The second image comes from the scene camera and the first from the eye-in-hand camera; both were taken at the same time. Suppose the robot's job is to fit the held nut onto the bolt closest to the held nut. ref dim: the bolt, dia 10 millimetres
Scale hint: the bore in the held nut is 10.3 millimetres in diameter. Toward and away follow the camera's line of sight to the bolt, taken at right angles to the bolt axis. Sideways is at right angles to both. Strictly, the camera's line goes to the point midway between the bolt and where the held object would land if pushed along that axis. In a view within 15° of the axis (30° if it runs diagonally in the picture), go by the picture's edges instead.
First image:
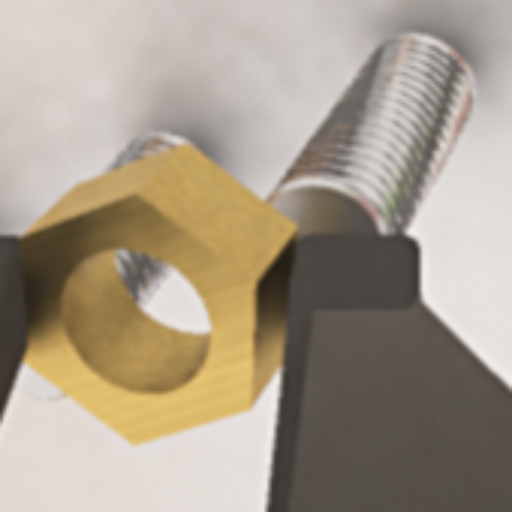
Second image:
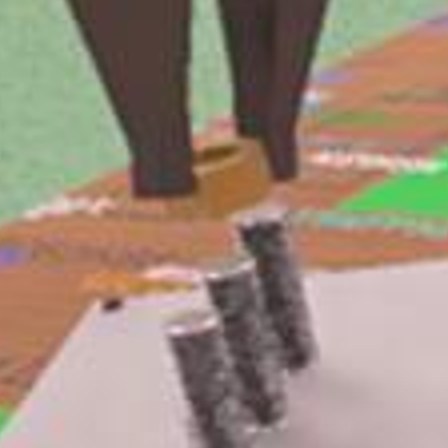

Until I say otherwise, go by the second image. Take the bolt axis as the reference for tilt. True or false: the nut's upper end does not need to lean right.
false
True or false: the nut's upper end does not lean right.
true
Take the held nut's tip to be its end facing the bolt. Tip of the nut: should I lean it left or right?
Left.
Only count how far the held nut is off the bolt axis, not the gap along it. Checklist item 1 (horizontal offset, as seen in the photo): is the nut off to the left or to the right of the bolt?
Left
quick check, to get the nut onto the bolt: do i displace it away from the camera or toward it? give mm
away from the camera, 6 mm
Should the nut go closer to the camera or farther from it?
Farther
